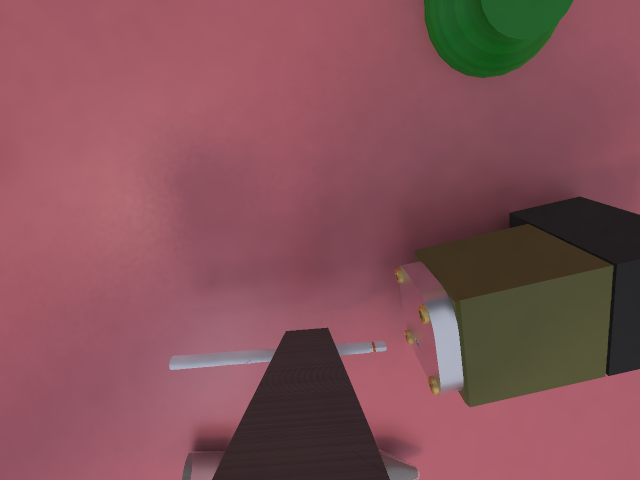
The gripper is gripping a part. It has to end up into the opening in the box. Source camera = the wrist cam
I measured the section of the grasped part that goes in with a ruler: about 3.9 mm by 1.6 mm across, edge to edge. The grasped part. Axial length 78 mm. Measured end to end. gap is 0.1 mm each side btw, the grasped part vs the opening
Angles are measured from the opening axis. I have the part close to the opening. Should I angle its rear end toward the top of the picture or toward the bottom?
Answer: Bottom

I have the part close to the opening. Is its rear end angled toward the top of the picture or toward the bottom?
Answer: Top

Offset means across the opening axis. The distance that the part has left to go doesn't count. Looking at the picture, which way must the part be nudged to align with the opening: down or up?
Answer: Down

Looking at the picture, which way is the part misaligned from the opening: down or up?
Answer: Up

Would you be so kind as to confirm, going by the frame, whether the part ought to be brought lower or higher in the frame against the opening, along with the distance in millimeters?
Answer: Lower, 2 mm
